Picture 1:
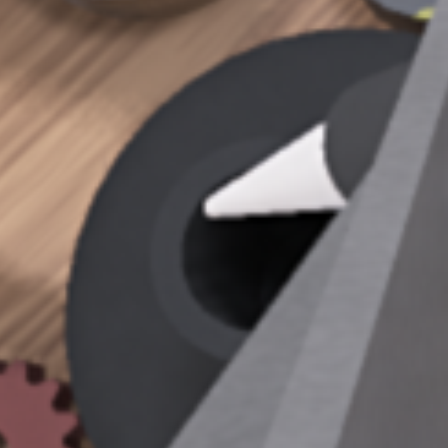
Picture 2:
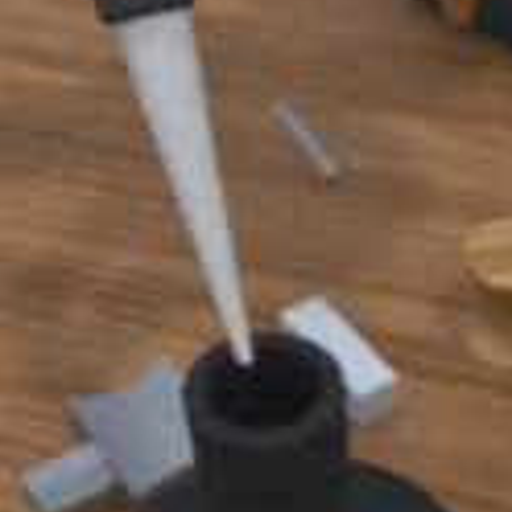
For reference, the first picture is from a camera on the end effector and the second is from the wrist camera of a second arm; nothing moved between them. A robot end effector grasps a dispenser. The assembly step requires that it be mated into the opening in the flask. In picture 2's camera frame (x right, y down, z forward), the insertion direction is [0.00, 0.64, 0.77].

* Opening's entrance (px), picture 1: (262, 249)
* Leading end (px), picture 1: (213, 206)
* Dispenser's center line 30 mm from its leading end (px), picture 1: (327, 168)
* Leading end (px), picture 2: (245, 360)
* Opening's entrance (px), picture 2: (264, 387)
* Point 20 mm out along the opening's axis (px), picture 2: (251, 276)
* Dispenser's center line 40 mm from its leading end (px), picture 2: (157, 43)
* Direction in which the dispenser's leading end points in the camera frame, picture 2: [0.21, 0.90, 0.37]
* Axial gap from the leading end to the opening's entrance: 9.2 mm
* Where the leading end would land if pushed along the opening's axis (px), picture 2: (252, 409)
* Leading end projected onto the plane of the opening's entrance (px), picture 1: (232, 219)
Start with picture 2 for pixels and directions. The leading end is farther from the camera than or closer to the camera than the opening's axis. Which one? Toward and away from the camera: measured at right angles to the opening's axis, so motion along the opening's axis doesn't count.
Closer
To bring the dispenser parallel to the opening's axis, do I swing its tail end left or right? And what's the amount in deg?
Right, 8 deg
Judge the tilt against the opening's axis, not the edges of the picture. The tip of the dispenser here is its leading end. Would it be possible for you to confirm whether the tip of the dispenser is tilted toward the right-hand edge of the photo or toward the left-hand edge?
It is tilted toward the right-hand edge.
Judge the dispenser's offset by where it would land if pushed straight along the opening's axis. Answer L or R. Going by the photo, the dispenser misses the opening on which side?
L
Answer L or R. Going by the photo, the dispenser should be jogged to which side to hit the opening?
R
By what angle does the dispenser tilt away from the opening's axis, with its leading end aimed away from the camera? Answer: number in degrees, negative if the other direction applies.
-30
